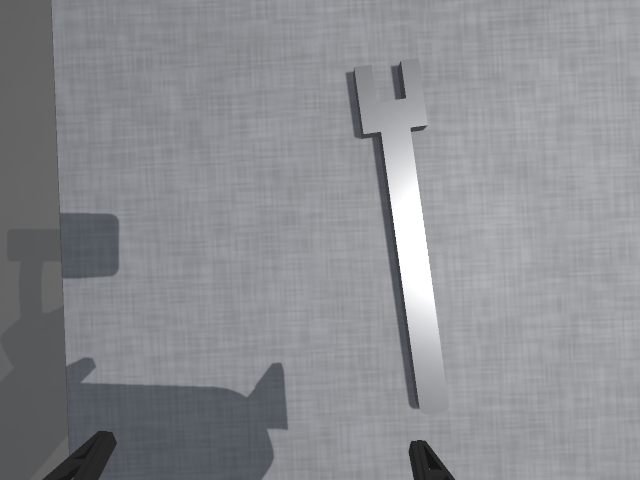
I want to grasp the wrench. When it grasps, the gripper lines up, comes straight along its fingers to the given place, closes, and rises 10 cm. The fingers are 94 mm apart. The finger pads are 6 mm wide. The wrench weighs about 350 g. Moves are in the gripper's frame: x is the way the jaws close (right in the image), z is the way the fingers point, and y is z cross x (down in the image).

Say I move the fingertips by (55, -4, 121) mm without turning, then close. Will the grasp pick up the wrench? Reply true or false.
true
